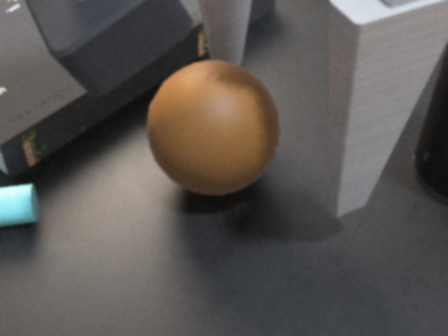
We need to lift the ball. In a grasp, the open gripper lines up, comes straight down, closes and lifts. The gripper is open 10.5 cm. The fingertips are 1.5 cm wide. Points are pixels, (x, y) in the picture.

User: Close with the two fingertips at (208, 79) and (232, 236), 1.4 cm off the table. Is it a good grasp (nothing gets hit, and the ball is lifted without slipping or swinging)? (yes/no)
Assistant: yes
